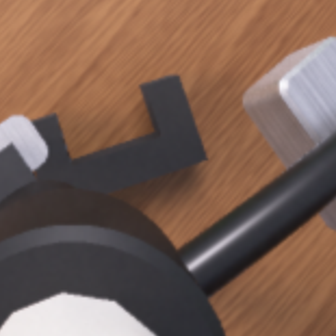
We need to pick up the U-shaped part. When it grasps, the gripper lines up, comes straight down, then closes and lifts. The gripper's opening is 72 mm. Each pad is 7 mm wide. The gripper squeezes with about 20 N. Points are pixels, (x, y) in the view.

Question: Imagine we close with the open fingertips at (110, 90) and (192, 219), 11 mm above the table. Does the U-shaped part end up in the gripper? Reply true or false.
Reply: true
